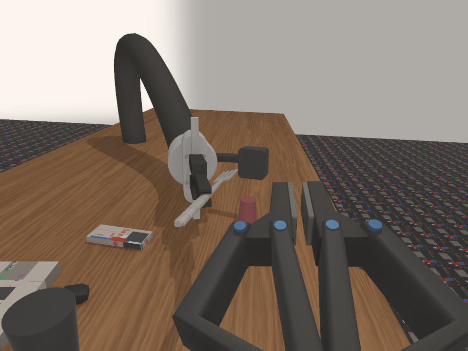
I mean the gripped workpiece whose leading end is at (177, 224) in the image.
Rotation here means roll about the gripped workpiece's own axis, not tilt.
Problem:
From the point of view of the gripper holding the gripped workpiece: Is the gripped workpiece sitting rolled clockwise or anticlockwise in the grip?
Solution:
clockwise
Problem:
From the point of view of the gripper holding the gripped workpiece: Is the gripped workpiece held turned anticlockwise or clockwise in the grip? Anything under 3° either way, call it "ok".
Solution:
clockwise
